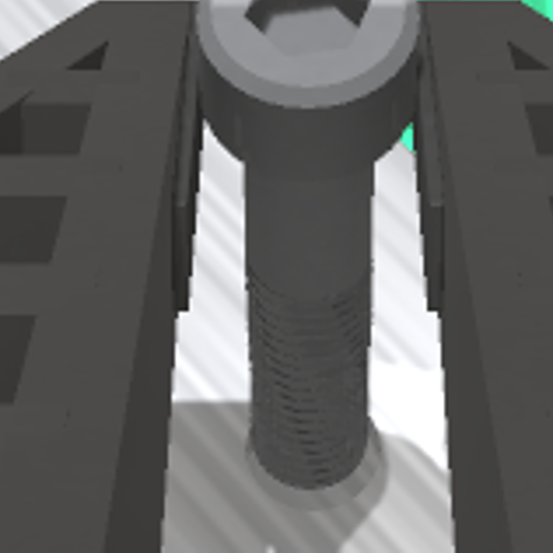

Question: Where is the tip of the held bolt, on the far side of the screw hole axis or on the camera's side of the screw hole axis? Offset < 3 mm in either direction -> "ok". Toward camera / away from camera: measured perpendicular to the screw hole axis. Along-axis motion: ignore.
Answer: ok
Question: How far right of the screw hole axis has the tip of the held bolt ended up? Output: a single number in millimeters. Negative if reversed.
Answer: -0.2
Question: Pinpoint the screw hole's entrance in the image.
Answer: (313, 448)
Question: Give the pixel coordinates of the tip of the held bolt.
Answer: (309, 438)
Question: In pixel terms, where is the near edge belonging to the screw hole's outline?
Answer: (313, 510)
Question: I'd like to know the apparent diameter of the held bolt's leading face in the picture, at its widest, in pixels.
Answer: 115
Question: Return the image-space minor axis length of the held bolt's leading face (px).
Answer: 104
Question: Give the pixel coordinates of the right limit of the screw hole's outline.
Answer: (380, 448)
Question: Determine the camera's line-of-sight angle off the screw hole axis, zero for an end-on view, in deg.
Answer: 29
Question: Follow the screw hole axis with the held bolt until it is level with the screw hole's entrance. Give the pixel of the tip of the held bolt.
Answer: (310, 451)
